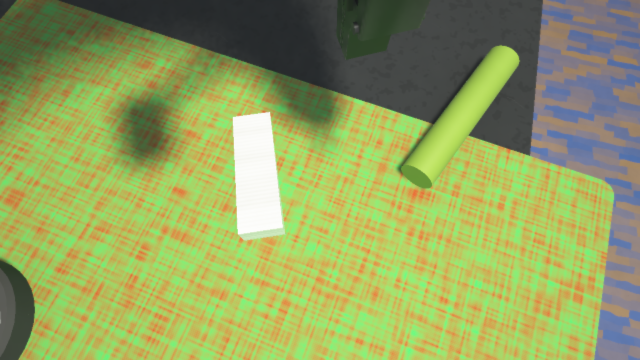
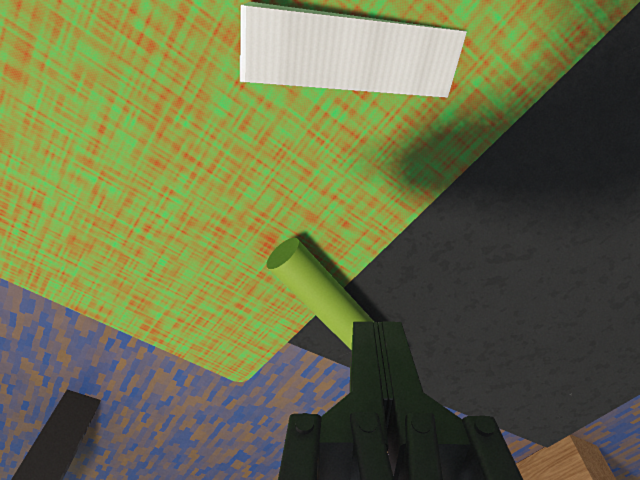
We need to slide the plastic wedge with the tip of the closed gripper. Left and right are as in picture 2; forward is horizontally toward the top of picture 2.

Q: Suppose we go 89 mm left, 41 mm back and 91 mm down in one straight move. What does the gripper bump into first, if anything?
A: Nothing
